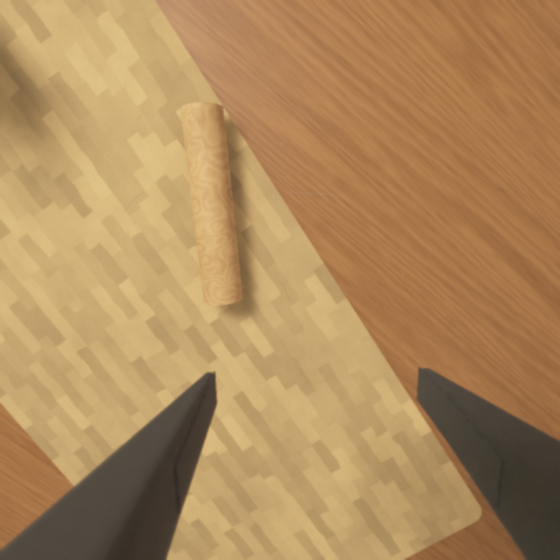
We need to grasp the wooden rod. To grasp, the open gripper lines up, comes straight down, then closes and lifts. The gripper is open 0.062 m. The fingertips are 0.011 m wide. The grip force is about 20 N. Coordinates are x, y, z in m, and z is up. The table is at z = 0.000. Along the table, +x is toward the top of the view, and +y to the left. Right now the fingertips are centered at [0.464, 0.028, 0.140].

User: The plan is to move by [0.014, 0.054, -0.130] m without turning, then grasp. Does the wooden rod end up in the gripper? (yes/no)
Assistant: yes
